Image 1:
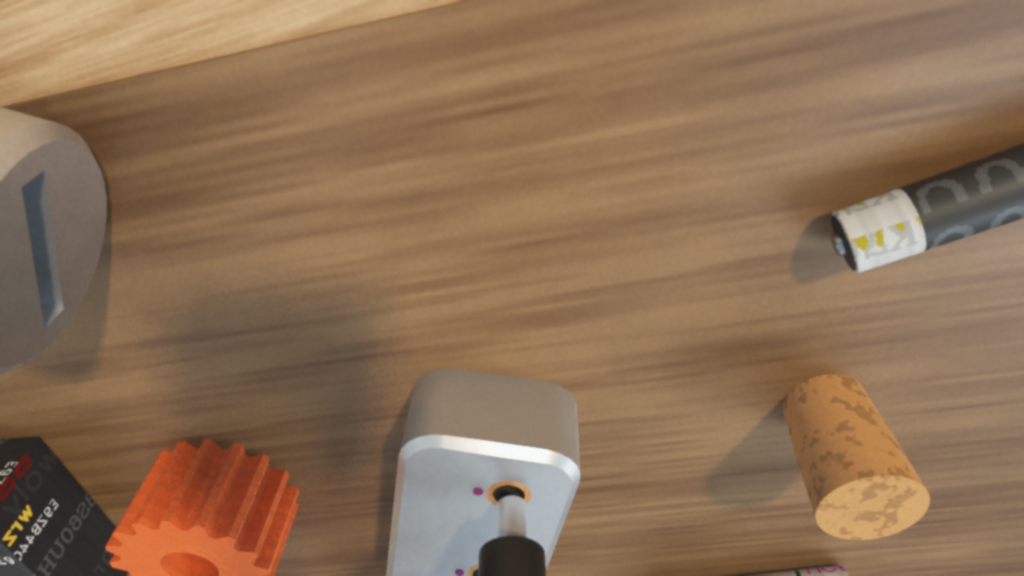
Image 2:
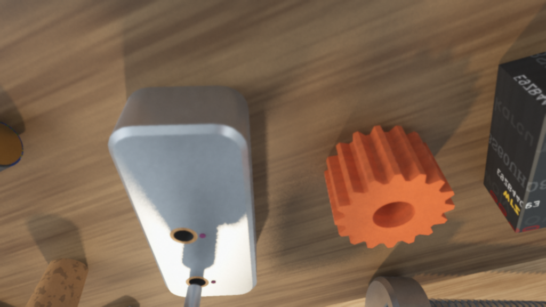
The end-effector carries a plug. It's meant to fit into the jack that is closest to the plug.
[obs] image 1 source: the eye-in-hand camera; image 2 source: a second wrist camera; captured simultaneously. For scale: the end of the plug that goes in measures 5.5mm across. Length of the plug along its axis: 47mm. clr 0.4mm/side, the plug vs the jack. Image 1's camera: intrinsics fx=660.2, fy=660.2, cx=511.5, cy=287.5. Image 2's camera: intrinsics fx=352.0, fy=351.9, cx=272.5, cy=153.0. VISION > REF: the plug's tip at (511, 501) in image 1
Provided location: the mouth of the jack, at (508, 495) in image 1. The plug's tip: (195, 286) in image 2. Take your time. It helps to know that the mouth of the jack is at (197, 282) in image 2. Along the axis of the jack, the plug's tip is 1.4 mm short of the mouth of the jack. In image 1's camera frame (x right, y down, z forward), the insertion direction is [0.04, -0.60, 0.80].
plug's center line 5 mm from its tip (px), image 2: (192, 299)
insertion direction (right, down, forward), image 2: [-0.04, -0.67, 0.74]
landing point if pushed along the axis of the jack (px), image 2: (195, 282)
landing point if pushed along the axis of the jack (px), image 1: (512, 494)
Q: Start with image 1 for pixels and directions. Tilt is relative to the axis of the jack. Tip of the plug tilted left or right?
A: Left
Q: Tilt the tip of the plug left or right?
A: Right
